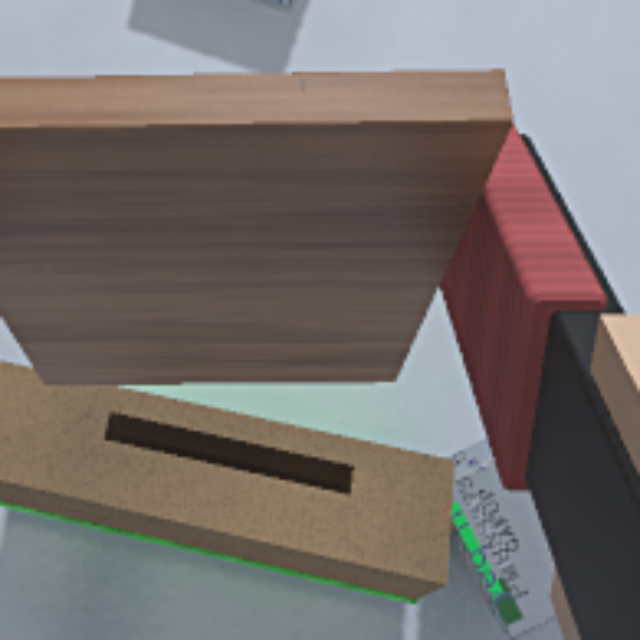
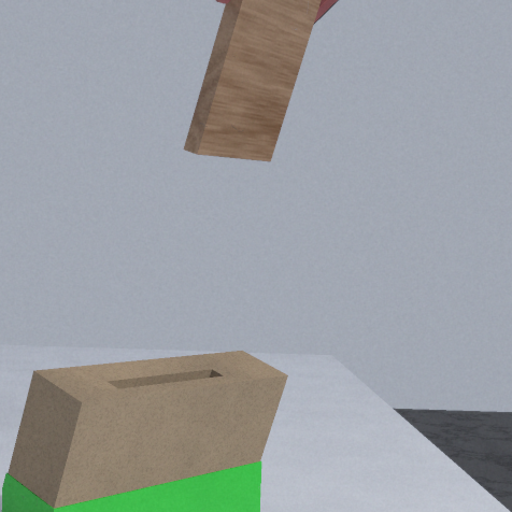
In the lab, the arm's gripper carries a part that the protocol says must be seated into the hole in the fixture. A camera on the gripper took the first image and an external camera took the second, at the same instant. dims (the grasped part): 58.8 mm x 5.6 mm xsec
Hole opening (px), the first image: (227, 452)
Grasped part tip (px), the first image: (219, 367)
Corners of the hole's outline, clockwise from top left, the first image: (110, 411), (354, 465), (350, 495), (103, 439)
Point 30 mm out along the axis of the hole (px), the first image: (229, 424)
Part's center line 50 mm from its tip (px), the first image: (210, 266)
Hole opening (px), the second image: (168, 378)
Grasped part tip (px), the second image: (229, 156)
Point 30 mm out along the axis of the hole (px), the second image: (189, 305)
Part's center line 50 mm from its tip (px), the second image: (271, 17)
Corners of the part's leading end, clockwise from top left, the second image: (183, 149), (258, 157), (270, 162), (197, 154)
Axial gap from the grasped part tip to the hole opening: 0.087 m
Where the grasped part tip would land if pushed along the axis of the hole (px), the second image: (166, 374)
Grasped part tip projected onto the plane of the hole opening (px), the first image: (216, 464)
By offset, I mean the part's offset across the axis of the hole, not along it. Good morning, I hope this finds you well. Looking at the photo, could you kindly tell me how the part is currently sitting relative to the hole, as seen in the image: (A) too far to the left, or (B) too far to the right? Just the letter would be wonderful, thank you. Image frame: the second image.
A
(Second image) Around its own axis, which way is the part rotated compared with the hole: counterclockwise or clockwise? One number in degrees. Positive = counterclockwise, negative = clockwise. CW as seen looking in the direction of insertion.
+11.8
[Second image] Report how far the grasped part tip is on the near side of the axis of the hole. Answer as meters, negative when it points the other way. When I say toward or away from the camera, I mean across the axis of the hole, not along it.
-0.004
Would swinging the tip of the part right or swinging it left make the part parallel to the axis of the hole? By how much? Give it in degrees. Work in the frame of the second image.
Right, 0.7°
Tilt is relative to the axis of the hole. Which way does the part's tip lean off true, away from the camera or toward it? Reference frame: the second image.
Toward
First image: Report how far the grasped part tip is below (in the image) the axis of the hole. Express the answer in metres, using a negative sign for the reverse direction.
+0.003
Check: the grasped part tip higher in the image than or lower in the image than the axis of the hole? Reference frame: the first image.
Lower
